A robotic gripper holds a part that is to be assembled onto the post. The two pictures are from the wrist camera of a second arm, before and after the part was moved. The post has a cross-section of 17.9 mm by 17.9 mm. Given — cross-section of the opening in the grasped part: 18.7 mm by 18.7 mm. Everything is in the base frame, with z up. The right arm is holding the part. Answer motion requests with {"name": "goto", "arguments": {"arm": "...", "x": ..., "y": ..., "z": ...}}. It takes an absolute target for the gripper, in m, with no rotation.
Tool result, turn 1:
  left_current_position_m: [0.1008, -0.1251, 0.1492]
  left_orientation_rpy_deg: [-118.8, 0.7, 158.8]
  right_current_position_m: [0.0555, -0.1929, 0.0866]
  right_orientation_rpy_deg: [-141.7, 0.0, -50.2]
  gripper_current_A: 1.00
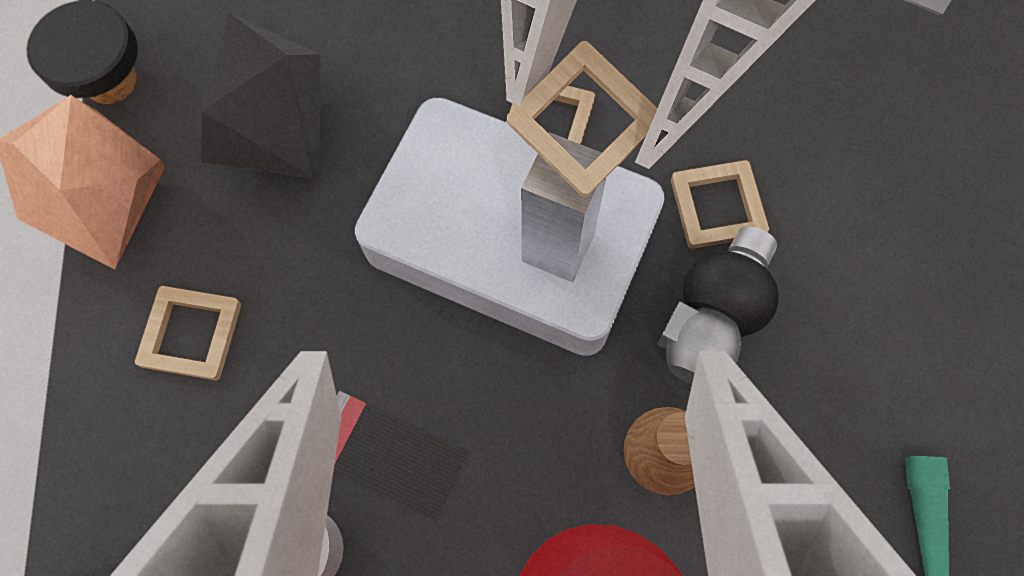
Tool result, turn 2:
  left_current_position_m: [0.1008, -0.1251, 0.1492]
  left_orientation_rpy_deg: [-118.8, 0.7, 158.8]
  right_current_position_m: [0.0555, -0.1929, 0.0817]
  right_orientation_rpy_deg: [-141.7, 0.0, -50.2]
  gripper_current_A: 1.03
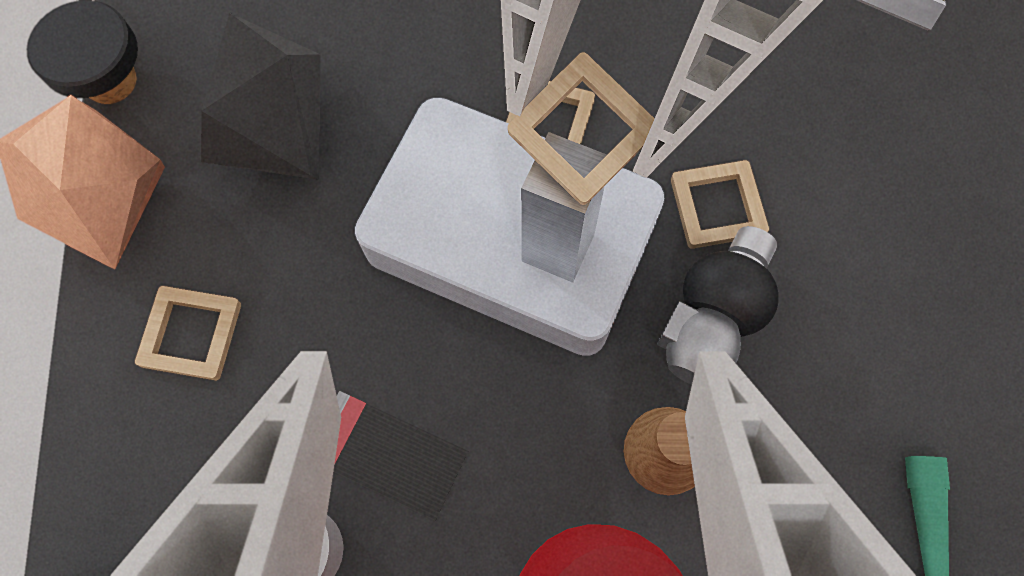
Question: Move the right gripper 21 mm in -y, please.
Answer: {"name": "goto", "arguments": {"arm": "right", "x": 0.0555, "y": -0.2139, "z": 0.0817}}
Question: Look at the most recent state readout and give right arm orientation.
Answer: [-141.7, 0.0, -50.2]
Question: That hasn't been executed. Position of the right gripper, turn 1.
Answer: [0.0555, -0.1929, 0.0866]
